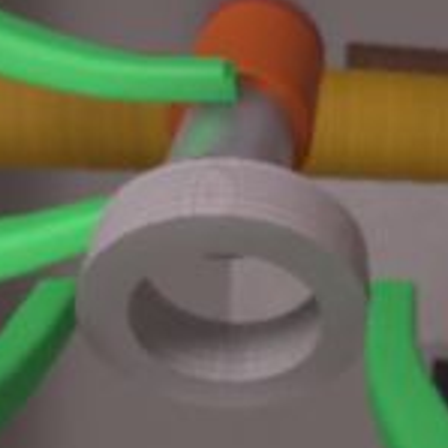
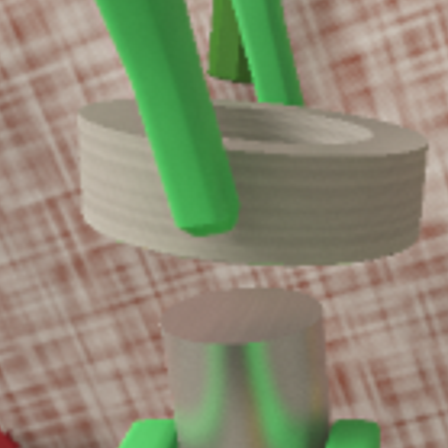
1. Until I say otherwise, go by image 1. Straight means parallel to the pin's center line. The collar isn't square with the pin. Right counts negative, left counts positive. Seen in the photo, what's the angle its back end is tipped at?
-5°
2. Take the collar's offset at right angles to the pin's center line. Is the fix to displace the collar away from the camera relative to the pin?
No
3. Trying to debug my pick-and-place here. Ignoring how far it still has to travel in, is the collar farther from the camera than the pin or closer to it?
Farther
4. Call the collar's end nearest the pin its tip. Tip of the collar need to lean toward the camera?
No
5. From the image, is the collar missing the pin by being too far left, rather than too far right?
No
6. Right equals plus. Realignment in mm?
-5.0 mm
